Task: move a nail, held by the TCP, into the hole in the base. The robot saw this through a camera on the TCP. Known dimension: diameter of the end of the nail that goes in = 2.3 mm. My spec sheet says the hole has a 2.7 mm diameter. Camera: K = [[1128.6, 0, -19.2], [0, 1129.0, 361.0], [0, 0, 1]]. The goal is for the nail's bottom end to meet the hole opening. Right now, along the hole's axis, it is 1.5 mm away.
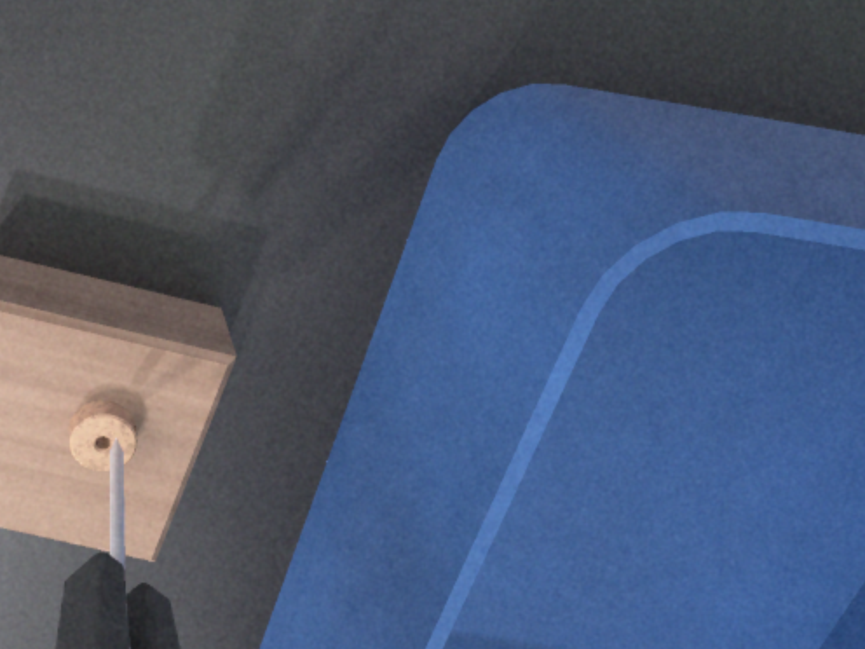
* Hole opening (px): x=103, y=444
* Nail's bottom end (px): x=116, y=438
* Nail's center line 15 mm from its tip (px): x=117, y=500
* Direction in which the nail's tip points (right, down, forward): [0.09, -0.63, 0.78]
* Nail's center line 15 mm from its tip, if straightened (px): x=121, y=488
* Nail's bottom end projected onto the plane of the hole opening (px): x=115, y=433

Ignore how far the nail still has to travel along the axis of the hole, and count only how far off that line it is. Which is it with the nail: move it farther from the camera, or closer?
Move it farther from the camera, 2 mm.

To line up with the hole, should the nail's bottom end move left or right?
Left

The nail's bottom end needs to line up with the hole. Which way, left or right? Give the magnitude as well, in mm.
2 mm left

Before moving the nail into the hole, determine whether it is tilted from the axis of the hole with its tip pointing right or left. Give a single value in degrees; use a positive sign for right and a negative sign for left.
4

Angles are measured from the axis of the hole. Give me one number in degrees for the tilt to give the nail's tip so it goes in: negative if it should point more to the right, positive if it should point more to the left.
+4°

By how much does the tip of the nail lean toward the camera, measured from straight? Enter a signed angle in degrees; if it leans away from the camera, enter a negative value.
10°
